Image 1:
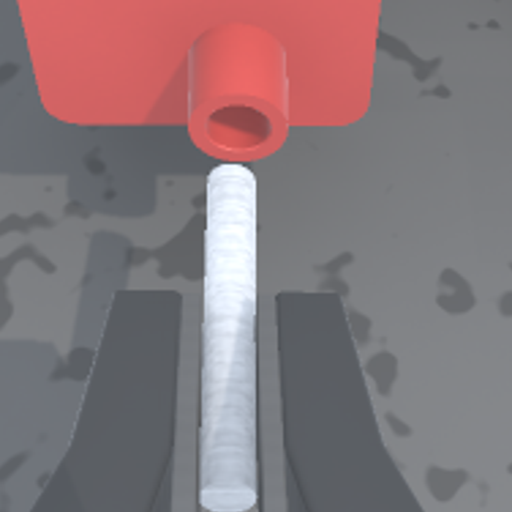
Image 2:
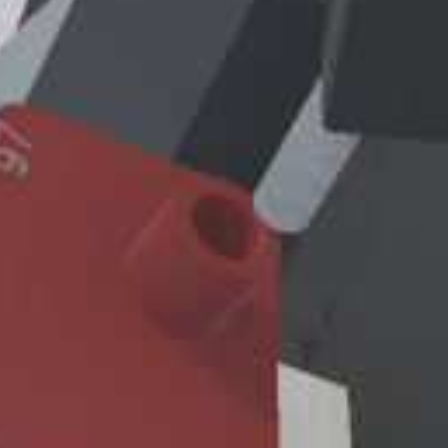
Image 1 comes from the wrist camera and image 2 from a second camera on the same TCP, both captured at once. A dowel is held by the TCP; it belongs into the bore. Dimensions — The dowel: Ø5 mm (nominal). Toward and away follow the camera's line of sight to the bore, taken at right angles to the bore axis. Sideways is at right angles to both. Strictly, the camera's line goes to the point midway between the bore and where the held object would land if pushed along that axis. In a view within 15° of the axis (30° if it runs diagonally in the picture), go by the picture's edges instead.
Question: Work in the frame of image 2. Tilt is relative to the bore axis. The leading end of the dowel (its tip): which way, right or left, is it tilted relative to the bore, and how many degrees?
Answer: Right, 8°
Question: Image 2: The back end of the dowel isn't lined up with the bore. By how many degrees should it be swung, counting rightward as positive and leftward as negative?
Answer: +8°
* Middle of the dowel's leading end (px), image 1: [231, 182]
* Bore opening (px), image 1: [238, 129]
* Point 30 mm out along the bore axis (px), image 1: [240, 381]
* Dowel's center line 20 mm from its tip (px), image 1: [229, 328]
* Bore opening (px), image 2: [227, 226]
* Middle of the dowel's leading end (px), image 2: [281, 208]
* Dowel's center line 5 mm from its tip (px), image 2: [303, 169]
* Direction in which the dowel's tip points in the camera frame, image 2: [-0.24, 0.69, 0.68]
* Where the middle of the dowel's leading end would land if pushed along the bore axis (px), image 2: [250, 242]
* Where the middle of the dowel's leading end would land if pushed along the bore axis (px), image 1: [231, 143]
